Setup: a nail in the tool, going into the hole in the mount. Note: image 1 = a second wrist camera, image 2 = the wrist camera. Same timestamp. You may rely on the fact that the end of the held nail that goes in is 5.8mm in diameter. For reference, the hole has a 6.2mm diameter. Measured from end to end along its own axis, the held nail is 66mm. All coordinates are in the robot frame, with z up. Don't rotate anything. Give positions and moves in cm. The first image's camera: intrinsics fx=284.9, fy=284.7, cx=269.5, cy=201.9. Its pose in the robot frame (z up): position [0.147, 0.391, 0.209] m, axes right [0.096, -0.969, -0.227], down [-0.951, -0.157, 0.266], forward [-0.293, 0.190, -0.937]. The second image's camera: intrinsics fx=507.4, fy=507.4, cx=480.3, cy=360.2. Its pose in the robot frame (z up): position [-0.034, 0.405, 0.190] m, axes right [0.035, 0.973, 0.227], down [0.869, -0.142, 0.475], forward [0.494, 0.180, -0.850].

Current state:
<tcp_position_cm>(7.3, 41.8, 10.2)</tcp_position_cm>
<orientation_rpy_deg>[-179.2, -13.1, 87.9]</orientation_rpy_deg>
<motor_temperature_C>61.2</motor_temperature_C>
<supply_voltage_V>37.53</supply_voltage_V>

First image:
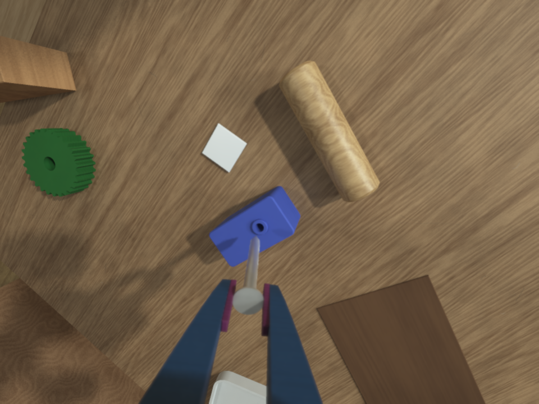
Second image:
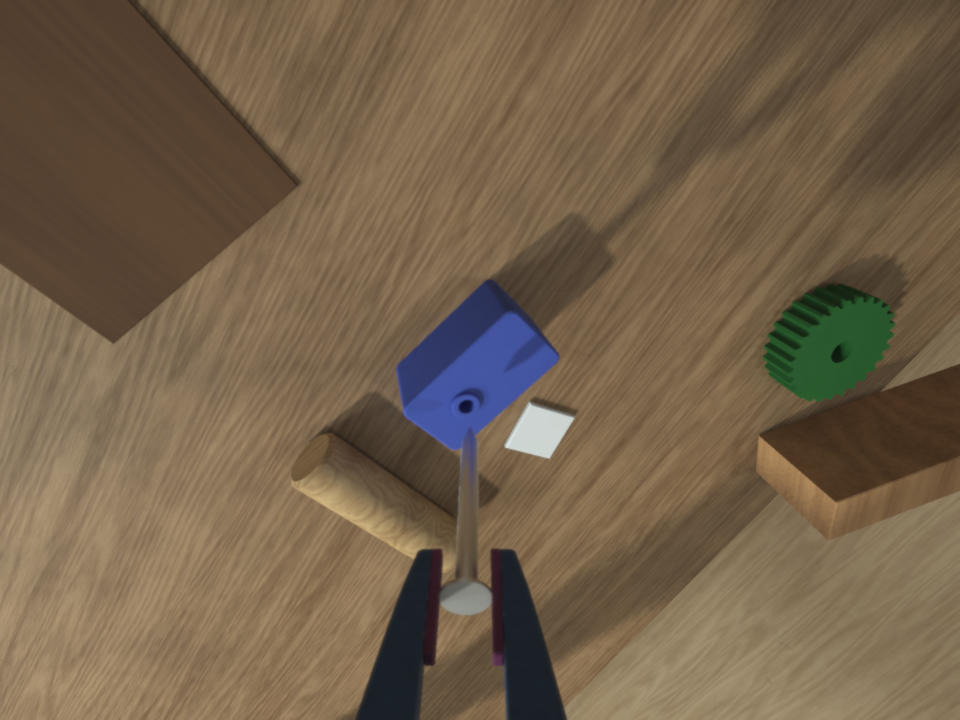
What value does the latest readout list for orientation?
[-179.2, -13.1, 87.9]
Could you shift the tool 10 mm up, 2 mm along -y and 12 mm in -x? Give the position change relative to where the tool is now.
(-1.2, -0.2, 1.0)
